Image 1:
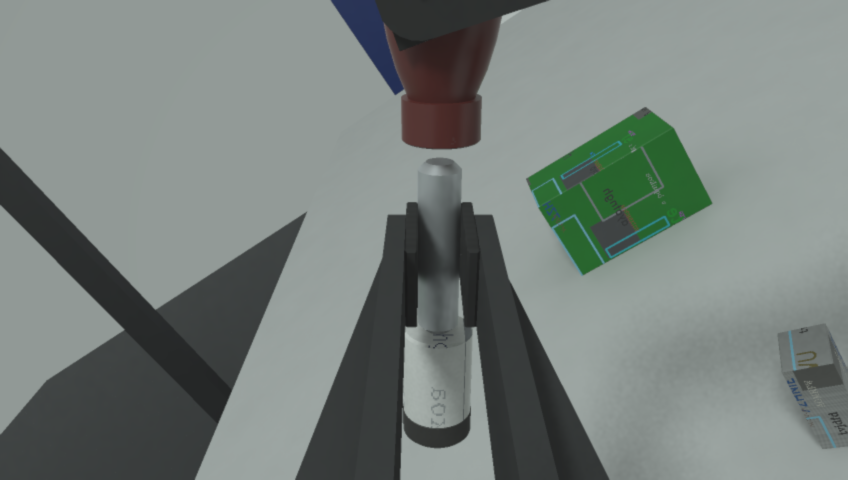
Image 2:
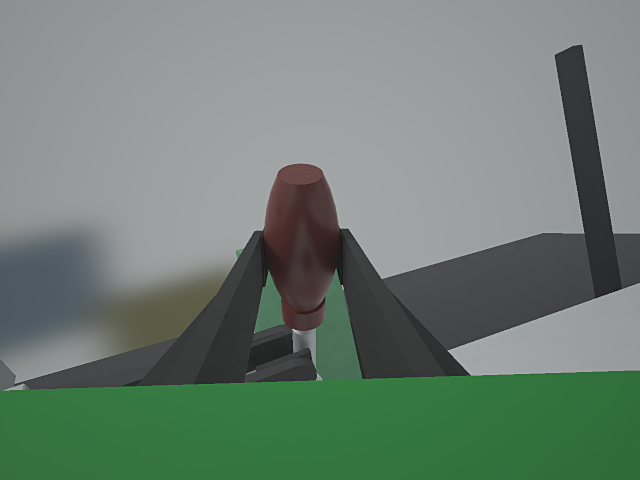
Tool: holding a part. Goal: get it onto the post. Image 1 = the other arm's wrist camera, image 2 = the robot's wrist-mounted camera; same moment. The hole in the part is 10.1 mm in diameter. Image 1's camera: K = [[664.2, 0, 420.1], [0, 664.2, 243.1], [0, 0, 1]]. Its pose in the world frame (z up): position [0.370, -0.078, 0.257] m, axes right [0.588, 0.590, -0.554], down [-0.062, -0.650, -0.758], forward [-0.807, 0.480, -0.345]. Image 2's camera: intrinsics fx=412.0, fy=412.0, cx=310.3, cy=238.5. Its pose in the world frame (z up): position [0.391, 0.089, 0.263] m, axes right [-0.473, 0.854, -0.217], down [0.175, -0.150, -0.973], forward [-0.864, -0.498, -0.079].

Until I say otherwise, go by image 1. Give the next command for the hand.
It's lined up and straight, so guide it straight on.
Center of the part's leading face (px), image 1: [441, 139]
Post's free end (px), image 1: [439, 161]
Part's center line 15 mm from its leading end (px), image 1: [441, 65]
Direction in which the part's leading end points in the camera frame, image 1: [0.00, 0.92, 0.39]
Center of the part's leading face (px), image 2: [303, 314]
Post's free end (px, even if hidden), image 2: [304, 322]
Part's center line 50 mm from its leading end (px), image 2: [300, 201]
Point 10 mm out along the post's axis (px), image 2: [303, 304]
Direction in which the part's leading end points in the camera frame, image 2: [0.01, 0.81, 0.59]
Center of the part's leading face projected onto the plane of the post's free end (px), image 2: [303, 323]
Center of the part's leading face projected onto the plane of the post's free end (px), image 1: [440, 161]
